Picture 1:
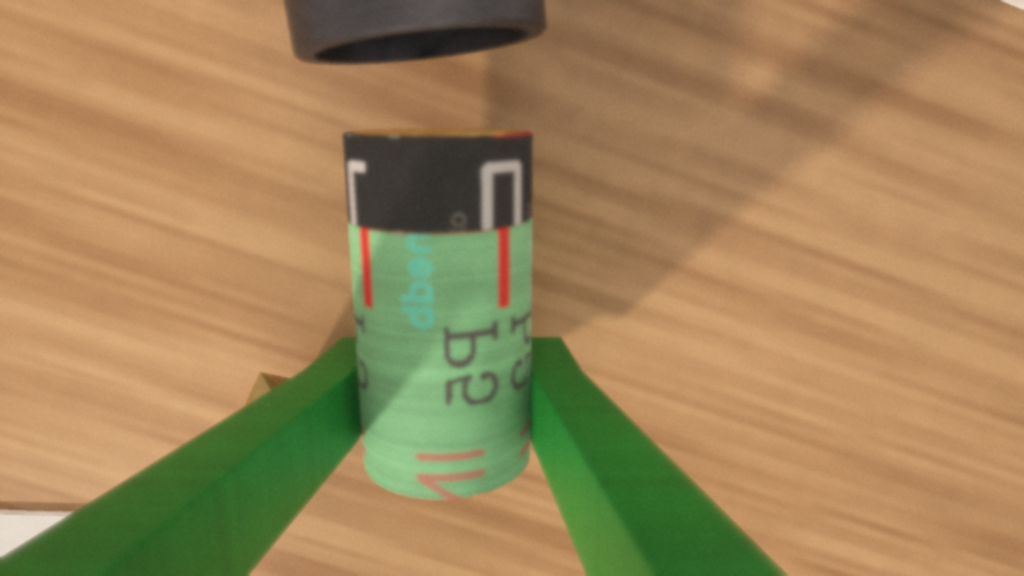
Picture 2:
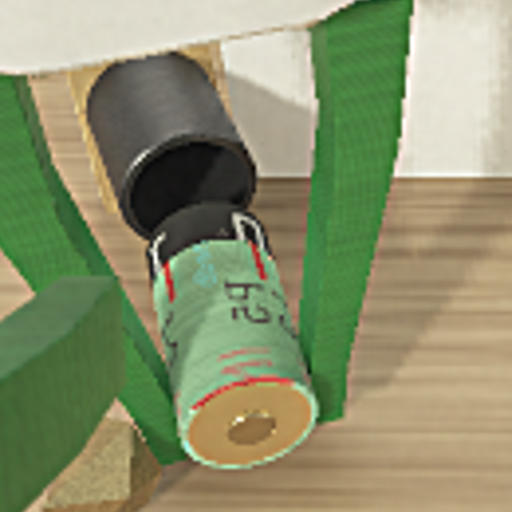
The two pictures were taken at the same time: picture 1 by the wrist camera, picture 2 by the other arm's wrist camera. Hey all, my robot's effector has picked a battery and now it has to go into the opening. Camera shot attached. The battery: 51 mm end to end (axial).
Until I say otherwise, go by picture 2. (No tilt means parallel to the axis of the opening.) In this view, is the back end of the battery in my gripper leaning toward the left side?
Yes

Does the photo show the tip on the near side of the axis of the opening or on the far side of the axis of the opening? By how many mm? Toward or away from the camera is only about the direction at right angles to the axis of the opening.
7.7 mm to the far side
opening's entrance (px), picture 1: (423, 46)
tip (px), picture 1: (438, 130)
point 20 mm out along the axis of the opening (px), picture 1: (445, 207)
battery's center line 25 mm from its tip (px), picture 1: (443, 304)
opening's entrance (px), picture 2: (190, 191)
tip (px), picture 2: (207, 246)
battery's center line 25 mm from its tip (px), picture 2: (227, 329)
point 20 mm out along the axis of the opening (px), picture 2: (215, 248)
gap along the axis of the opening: 10.2 mm
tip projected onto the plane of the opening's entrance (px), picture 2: (194, 218)
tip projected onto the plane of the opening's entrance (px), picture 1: (428, 53)

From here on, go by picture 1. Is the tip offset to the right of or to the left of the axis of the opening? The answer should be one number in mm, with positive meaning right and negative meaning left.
0.5
